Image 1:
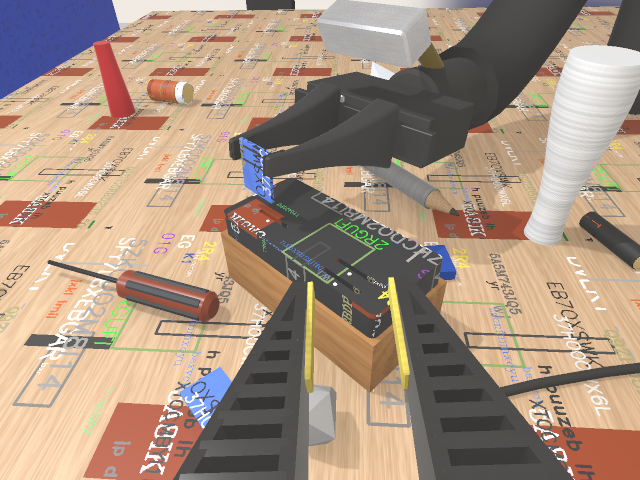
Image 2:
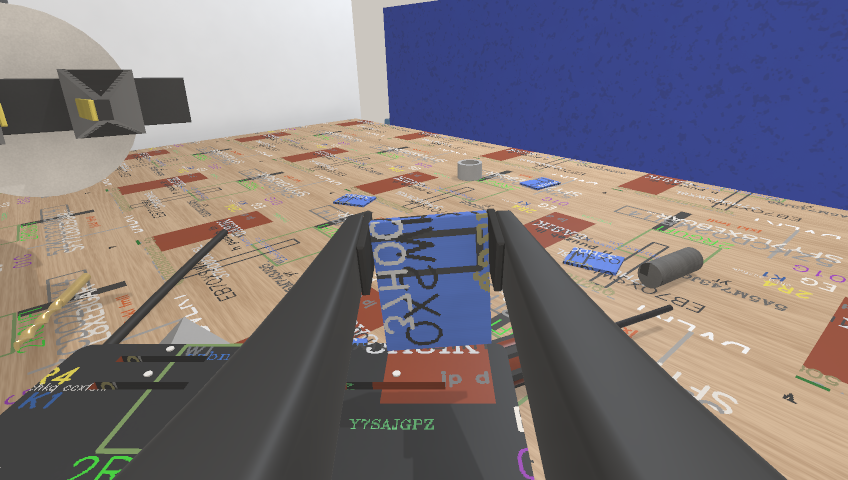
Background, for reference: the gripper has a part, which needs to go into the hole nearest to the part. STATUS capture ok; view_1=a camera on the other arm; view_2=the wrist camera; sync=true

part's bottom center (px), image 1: (259, 194)
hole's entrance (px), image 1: (273, 218)
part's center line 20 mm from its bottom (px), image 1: (256, 164)
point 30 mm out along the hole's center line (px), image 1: (268, 173)
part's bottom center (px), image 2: (439, 345)
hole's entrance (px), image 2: (395, 385)
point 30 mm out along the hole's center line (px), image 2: (387, 277)
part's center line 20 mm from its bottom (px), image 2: (432, 268)
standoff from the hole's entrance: 1.2 cm
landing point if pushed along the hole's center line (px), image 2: (440, 384)
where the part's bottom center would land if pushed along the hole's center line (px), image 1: (261, 211)
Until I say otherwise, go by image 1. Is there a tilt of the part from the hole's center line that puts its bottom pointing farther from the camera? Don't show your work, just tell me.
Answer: yes
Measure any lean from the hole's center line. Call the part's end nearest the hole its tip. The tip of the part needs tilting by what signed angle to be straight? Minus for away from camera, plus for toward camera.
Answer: +2.8°
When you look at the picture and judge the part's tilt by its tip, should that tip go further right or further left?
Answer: The tip should go further right.
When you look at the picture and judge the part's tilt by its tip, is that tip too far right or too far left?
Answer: The tip is too far left.
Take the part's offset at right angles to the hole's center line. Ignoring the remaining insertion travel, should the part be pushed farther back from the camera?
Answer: No.
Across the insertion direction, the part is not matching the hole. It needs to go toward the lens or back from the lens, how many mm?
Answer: Toward the lens, 9 mm.
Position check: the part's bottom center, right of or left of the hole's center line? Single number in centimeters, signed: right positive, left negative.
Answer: -0.7
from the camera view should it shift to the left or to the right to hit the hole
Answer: to the right
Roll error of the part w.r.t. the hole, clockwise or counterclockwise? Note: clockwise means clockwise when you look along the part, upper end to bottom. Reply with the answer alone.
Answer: counterclockwise
